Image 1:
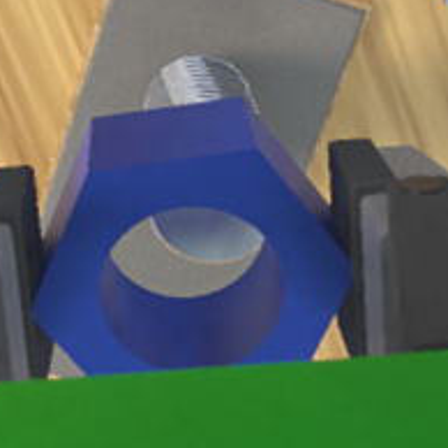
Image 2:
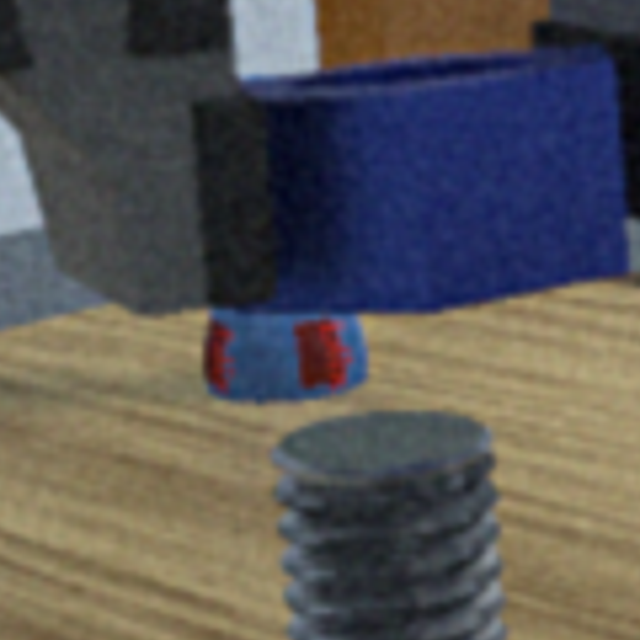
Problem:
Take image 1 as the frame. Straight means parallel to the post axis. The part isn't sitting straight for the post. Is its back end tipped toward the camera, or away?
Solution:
Away
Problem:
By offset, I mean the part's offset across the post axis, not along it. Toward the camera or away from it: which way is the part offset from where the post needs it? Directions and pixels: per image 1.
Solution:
Toward
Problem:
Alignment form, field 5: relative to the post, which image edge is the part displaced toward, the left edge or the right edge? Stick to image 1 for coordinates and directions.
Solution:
Left edge
